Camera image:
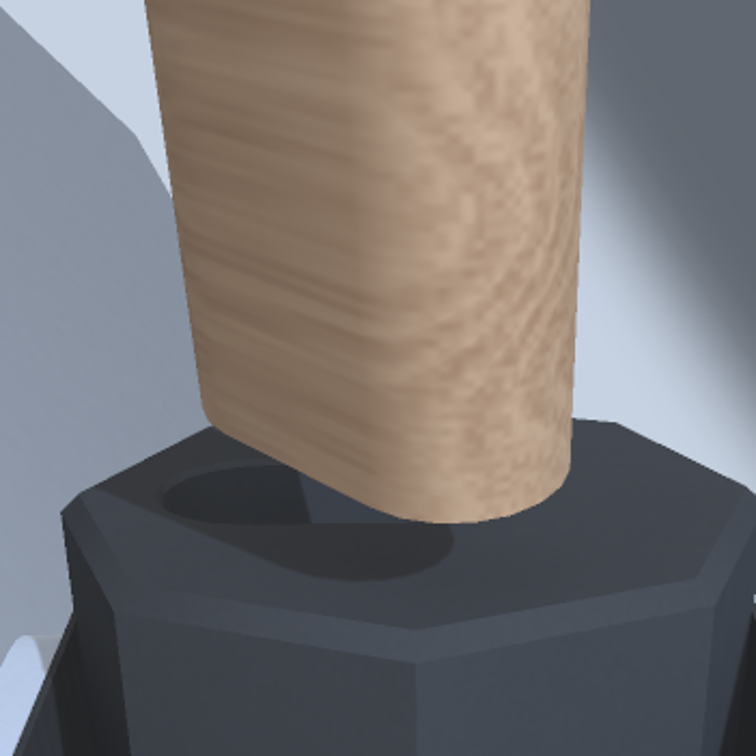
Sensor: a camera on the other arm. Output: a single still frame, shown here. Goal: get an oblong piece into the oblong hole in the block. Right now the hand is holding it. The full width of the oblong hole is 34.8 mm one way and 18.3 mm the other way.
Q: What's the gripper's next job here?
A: Tilt the oblong piece's rear end 11° to the far side, pivoting on its tip. Roll it 46° counterclockwise, as seen from its rear end. Shift the oblong piece 2.9 mm left and 18.3 mm to the far side. Then slide it straight in.
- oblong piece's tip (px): (377,428)
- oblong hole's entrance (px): (345,488)
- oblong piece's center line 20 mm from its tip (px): (363,172)
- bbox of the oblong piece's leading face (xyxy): [204, 353, 569, 521]
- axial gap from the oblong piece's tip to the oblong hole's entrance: 11.1 mm
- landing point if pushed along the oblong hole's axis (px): (380,558)
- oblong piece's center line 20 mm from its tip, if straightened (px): (371,160)
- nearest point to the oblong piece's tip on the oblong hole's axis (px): (341,373)
